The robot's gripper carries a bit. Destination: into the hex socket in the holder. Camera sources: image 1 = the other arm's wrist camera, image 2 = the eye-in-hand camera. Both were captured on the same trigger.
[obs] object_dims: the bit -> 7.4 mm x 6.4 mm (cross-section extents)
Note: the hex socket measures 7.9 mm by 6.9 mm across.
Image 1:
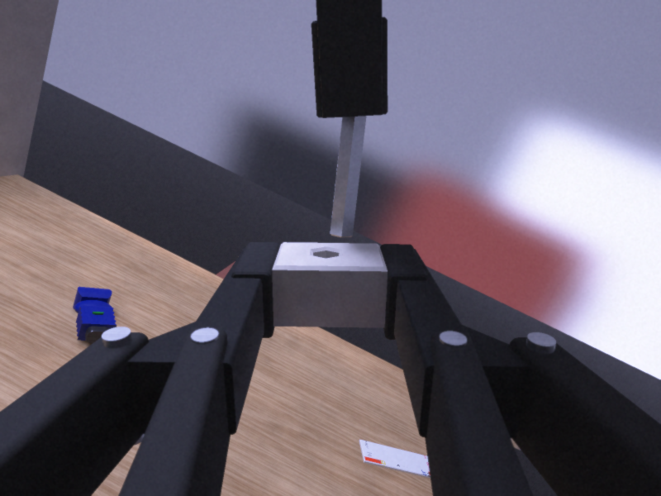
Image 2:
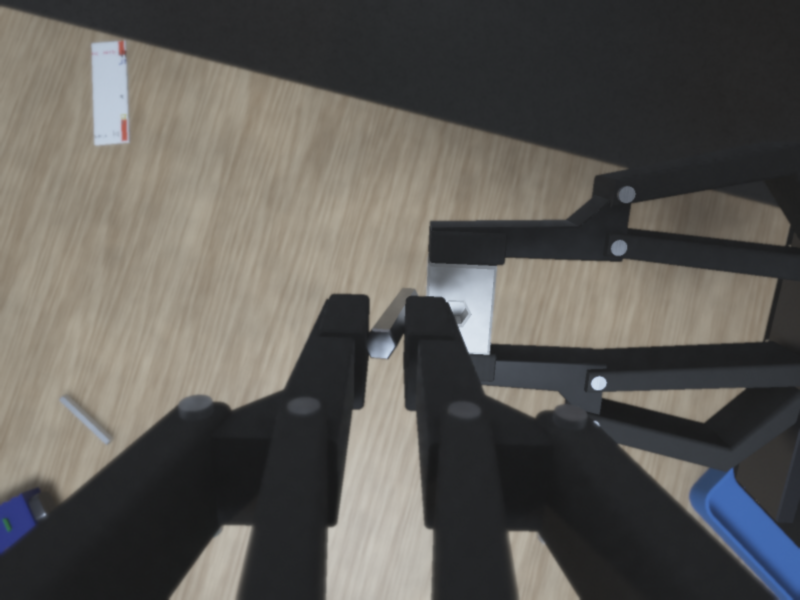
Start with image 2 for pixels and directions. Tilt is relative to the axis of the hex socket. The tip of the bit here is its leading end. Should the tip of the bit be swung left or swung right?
It should be swung left.
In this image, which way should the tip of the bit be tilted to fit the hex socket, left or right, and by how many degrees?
Left, 4.4 degrees
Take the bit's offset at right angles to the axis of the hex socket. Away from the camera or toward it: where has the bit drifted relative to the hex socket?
Toward it
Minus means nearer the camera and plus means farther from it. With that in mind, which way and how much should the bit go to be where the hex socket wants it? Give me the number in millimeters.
+5 mm
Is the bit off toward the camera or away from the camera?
toward the camera
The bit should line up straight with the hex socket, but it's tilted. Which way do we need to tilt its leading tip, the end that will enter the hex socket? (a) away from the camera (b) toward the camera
b
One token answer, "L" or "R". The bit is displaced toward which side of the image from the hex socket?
L
